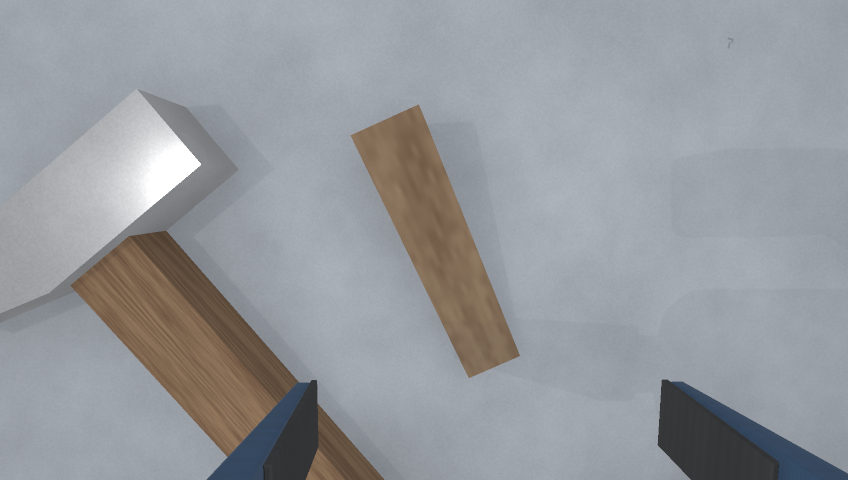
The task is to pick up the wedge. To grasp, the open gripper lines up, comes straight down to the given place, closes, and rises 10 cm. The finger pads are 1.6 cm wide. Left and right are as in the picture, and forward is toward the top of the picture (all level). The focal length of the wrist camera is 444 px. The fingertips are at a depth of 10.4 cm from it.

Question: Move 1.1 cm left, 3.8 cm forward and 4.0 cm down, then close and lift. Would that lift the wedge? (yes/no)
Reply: no

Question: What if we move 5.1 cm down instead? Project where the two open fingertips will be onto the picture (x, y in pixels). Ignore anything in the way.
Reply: [350, 340] and [579, 340]

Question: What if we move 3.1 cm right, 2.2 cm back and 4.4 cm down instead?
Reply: [440, 410] and [675, 409]

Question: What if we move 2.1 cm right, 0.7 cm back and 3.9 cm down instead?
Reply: [409, 374] and [654, 373]

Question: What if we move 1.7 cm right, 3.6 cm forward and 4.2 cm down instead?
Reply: [397, 241] and [646, 242]

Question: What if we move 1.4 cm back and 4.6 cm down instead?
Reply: [349, 386] and [583, 385]

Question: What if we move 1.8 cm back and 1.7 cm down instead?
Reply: [333, 445] and [622, 443]

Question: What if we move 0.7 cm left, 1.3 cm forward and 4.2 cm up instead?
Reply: [192, 476] and [778, 472]

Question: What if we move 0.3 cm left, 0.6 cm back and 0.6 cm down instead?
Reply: [312, 425] and [634, 424]
